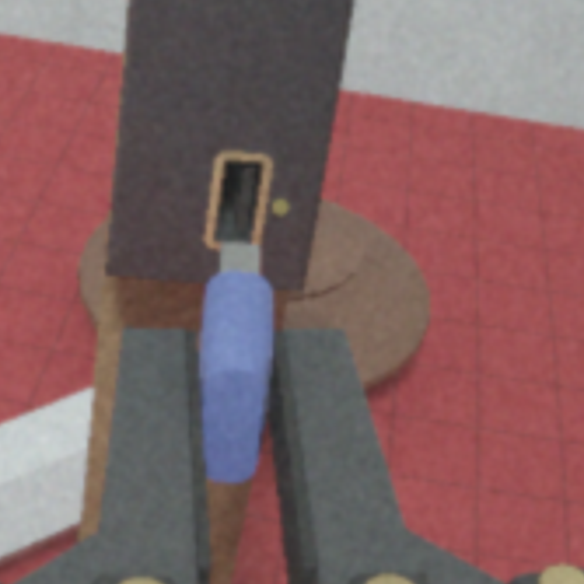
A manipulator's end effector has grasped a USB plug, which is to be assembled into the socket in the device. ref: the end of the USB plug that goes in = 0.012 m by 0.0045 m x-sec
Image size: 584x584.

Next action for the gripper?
Swing the USB plug's rear end 2 deg to the right and 9 deg further from the camera, pivoting on its tip. Roll it 3 deg clockwise, as seen from its rear end. Shift the USB plug 0.6 mm to the right and 3.3 mm nearer to the camera. Then push it straight in.
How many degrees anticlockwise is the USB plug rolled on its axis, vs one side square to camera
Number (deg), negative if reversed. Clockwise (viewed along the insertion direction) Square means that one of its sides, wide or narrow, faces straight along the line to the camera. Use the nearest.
-2
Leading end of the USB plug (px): (237, 288)
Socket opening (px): (238, 202)
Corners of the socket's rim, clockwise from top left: (223, 158), (264, 161), (251, 245), (212, 242)
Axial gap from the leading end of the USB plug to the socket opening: 13.5 mm
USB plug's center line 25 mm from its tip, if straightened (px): (242, 430)
